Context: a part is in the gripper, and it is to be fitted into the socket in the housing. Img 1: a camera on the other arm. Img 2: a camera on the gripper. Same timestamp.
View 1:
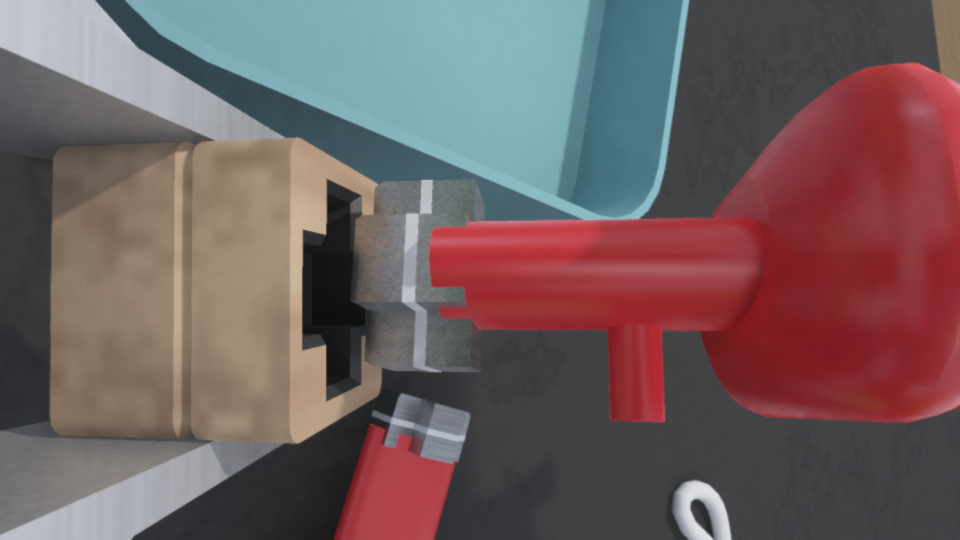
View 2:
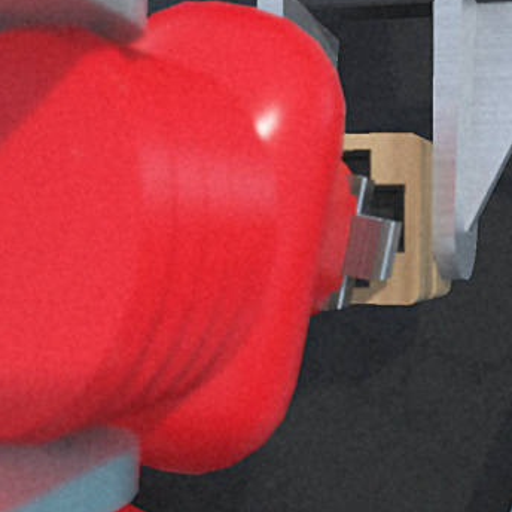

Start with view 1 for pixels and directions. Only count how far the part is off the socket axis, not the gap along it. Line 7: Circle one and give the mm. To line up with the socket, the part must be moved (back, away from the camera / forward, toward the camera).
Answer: Forward, toward the camera, 3 mm

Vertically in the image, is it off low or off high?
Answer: High
